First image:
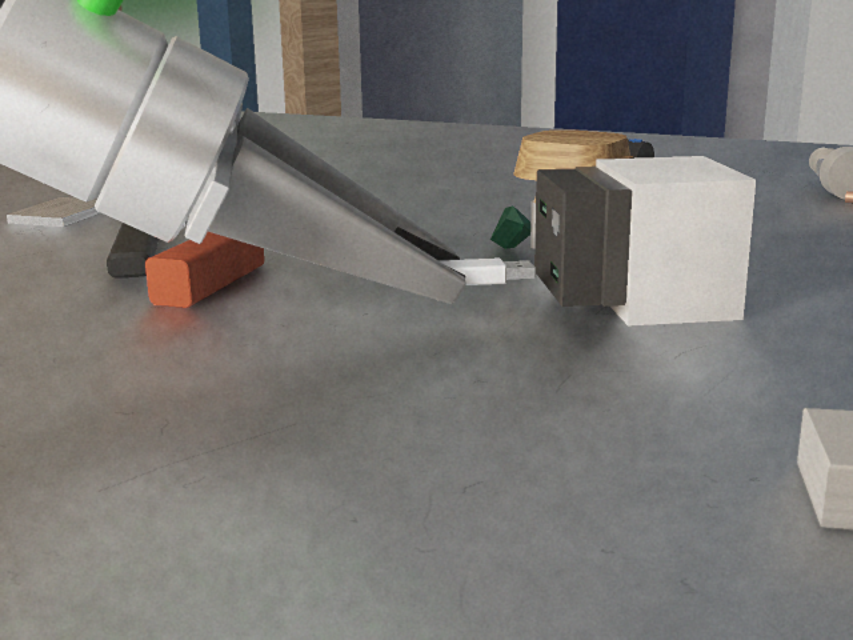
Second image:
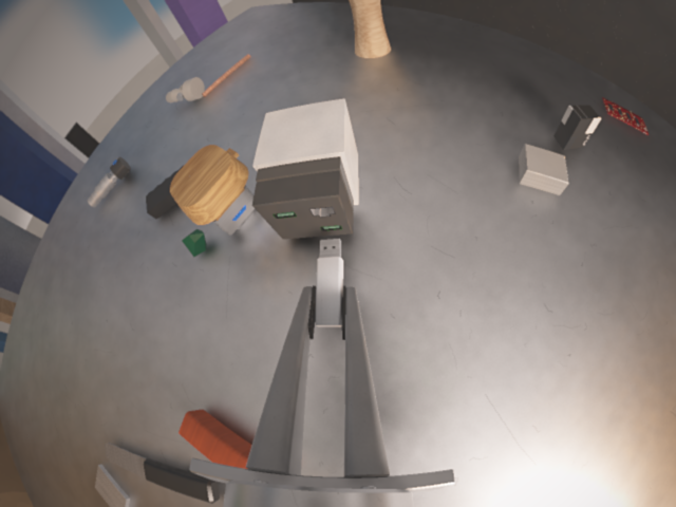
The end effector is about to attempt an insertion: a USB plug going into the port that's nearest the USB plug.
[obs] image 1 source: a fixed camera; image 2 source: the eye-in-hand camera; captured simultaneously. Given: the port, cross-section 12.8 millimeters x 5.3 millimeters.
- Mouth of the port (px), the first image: (554, 271)
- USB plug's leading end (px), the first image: (532, 269)
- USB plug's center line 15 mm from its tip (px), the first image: (495, 271)
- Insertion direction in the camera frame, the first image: [0.99, -0.05, 0.10]
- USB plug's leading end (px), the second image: (330, 240)
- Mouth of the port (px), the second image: (331, 228)
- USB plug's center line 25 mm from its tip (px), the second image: (329, 280)
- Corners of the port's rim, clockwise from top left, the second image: (320, 227), (340, 225), (342, 229), (322, 230)
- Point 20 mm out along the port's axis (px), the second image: (330, 258)
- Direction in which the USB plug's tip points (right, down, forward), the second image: [0.00, -0.94, 0.34]
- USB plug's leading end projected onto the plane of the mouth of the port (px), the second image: (331, 227)
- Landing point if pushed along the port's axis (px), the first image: (554, 268)
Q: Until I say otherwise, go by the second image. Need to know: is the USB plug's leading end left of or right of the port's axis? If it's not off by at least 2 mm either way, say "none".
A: none
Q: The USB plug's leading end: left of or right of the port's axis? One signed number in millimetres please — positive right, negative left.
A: -0.1
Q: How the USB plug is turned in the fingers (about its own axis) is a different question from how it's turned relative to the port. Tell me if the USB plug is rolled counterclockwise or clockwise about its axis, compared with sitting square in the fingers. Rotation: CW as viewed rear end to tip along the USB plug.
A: Counterclockwise
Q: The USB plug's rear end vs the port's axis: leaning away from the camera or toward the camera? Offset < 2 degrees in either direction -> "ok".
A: ok
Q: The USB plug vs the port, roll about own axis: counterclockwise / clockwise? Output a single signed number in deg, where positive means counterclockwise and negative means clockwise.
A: 1
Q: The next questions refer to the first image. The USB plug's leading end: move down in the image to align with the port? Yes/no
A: Yes
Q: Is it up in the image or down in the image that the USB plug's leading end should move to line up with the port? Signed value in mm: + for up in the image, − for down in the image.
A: -1.4
